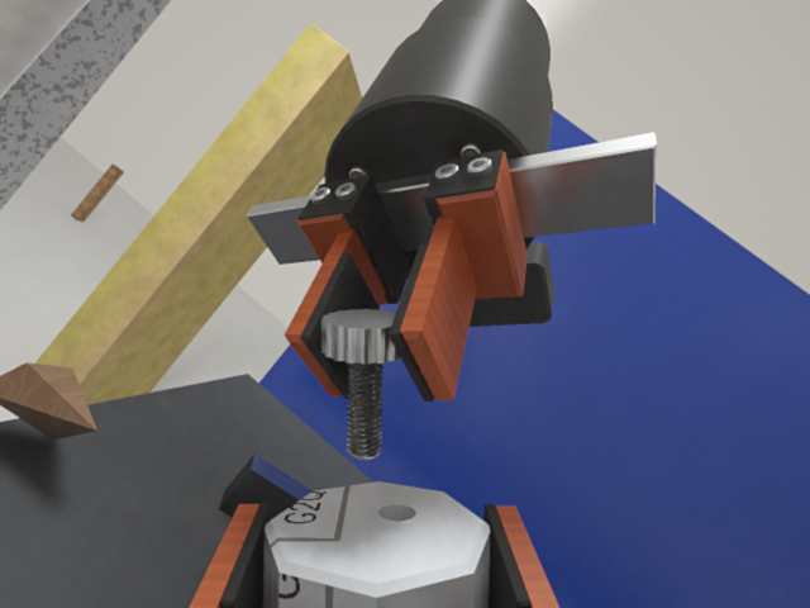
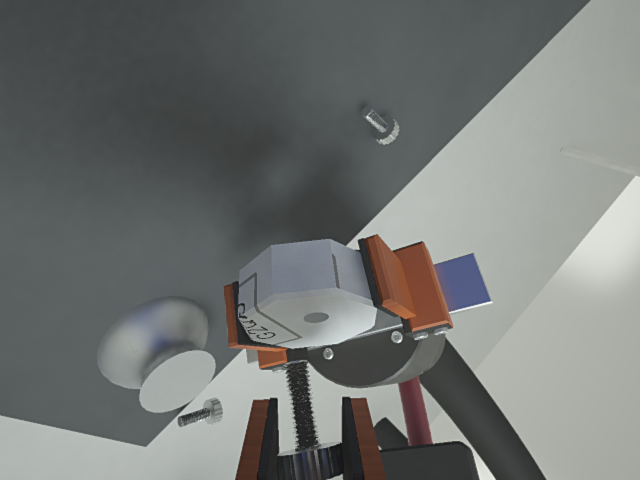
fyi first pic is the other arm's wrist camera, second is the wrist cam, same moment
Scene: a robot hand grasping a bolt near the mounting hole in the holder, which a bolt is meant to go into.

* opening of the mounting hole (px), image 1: [397, 512]
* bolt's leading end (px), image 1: [364, 451]
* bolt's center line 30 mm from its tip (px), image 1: [366, 323]
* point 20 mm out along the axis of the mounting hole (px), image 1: [399, 424]
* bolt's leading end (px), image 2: [295, 362]
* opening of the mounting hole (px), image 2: [316, 317]
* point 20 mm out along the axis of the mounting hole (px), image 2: [321, 380]
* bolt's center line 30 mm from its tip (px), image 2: [311, 472]
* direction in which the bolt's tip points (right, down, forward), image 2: [-0.17, -0.90, 0.41]
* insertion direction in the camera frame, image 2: [-0.08, -0.82, 0.57]
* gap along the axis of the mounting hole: 13.3 mm
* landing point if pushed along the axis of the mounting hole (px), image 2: [293, 322]
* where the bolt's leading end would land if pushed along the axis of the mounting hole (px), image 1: [363, 509]
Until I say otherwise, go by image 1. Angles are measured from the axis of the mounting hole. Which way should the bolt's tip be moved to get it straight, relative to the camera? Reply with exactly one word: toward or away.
toward
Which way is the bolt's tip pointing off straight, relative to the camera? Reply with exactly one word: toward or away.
away
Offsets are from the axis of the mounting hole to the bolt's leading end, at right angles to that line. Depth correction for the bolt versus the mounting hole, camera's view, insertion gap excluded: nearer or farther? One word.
nearer
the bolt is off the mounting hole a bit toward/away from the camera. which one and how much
away, 1.4 mm
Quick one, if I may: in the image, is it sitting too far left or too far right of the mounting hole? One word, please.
left
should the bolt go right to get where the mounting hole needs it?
yes
